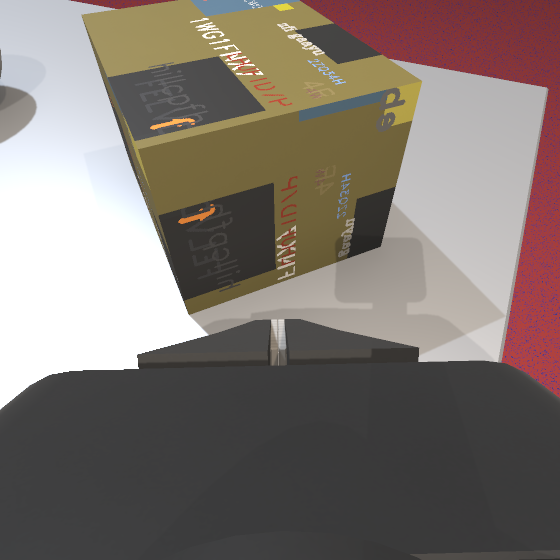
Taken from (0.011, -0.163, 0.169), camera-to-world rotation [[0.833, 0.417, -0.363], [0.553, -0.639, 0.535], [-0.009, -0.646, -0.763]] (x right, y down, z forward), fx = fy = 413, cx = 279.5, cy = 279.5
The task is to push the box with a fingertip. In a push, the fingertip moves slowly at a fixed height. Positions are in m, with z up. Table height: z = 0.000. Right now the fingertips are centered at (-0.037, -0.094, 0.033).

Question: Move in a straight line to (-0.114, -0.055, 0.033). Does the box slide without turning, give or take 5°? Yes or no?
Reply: No

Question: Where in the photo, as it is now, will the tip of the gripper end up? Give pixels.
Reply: (193, 213)

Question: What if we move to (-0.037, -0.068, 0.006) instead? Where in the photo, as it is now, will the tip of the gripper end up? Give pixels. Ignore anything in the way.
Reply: (309, 332)

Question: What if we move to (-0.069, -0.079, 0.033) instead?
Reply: (234, 281)

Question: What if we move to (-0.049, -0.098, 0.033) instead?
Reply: (245, 335)
